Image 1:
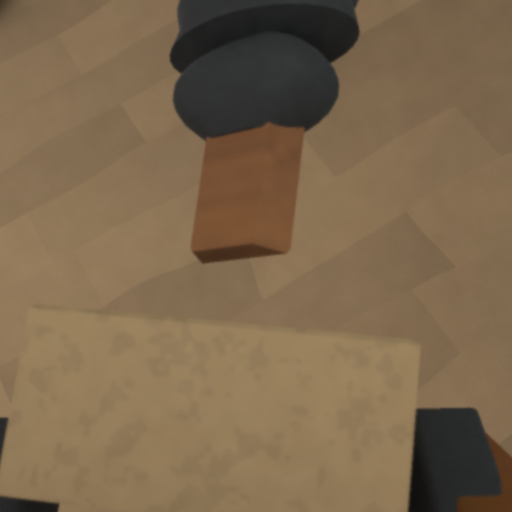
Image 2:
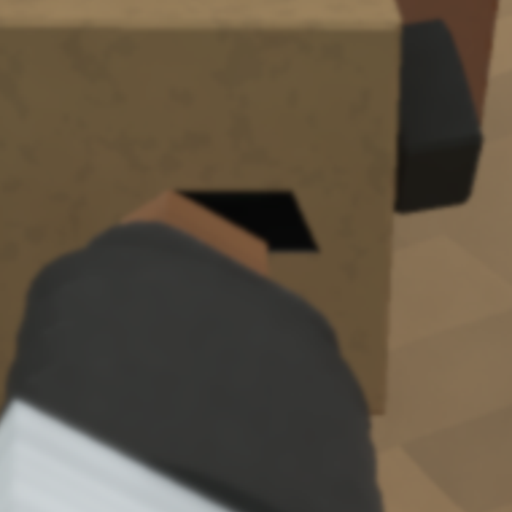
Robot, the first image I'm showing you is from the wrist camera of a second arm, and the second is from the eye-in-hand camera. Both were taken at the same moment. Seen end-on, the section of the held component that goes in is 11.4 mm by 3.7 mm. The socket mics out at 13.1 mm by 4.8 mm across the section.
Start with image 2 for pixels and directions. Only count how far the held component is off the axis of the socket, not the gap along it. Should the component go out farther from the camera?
Yes
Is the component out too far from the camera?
No
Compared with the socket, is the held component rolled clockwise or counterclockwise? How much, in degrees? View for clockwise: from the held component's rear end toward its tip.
clockwise, 31°
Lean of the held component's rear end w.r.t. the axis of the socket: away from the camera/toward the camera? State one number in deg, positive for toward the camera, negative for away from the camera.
-2
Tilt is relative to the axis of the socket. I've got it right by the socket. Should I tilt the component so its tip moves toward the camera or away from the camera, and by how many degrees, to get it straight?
Tip away from the camera, 2°
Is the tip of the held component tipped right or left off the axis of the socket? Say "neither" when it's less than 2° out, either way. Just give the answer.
neither
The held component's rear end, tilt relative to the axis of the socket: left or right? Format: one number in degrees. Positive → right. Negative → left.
0
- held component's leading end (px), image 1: [232, 253]
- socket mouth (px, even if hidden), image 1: [202, 350]
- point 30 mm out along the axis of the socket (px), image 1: [240, 75]
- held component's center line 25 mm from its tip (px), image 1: [262, 30]
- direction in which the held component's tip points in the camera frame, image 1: [-0.12, 0.96, -0.25]
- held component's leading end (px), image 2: [204, 236]
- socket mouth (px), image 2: [233, 221]
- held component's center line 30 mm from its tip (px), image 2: [199, 423]
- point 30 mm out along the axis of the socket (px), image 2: [232, 379]
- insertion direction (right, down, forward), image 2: [-0.01, -0.43, 0.90]
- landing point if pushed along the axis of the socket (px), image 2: [206, 193]
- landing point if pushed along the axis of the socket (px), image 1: [219, 348]
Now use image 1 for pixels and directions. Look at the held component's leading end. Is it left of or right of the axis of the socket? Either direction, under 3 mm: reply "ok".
ok
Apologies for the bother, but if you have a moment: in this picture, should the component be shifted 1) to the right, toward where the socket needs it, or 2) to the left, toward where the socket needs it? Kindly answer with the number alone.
2
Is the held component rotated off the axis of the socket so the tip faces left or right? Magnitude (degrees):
0°
